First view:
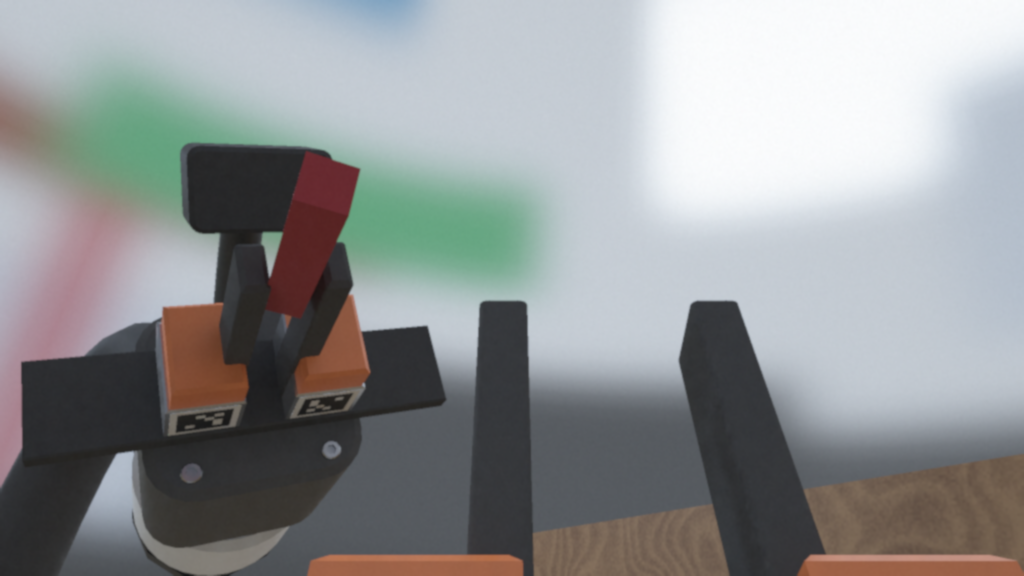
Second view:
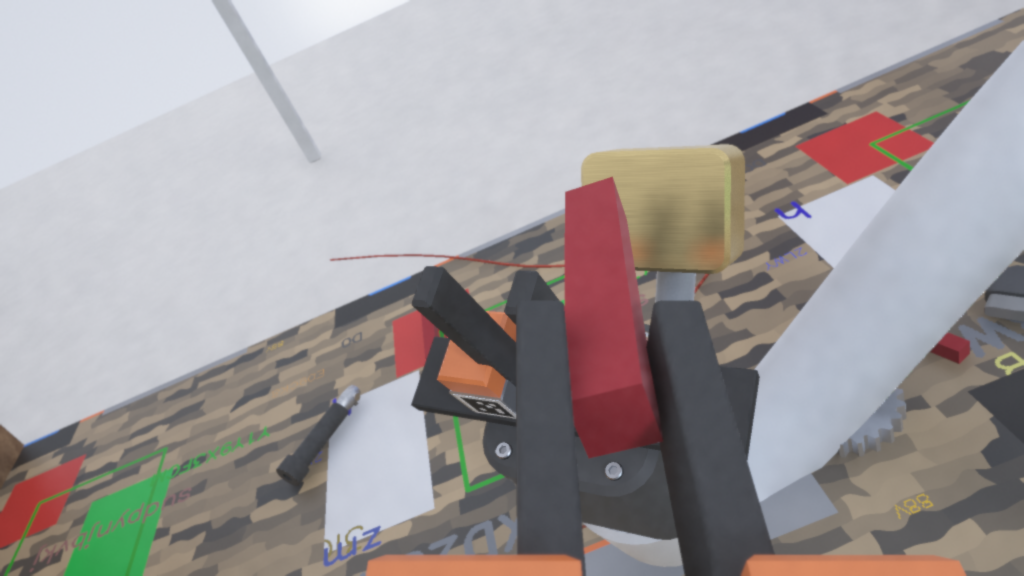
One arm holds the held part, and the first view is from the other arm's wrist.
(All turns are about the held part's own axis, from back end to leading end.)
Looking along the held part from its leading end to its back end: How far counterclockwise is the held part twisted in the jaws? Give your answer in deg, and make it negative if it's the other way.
-21
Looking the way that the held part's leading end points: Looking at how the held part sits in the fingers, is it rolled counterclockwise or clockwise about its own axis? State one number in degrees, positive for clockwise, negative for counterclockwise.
-21
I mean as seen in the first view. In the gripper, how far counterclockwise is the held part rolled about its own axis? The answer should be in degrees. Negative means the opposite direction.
-21
